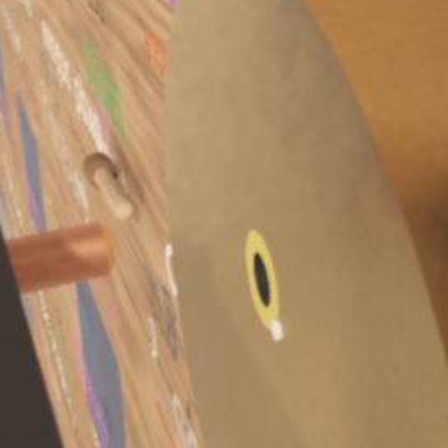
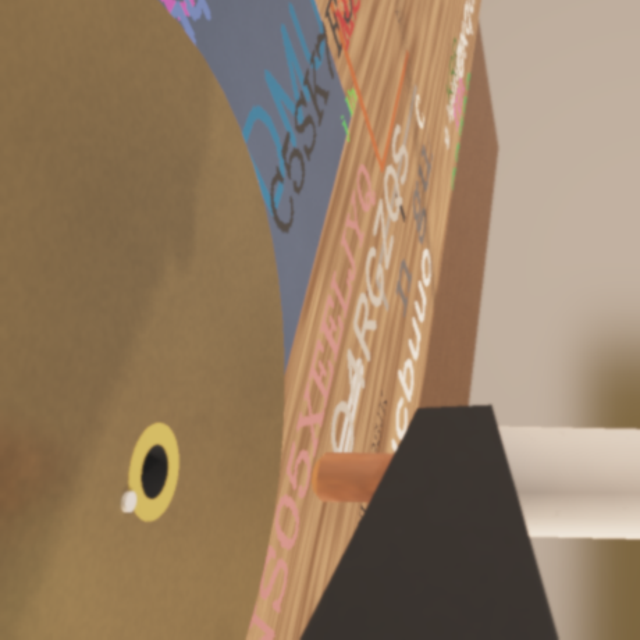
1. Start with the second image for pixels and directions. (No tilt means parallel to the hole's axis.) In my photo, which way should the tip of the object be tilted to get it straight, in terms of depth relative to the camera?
Toward the camera
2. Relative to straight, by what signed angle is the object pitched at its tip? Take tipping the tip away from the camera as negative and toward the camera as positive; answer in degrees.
-1.8°
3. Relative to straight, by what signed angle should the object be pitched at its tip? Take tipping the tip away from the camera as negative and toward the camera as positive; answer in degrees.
+1.8°
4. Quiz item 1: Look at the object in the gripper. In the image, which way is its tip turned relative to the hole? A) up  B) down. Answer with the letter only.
A
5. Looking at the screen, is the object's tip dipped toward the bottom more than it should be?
No
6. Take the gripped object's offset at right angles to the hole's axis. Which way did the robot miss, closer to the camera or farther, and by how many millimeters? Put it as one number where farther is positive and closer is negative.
+6.0 mm
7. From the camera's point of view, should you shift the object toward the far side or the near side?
The near side
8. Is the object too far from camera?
Yes
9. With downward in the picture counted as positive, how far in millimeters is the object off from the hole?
+0.7 mm
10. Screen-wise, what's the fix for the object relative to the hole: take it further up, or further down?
Take it further up on the screen.
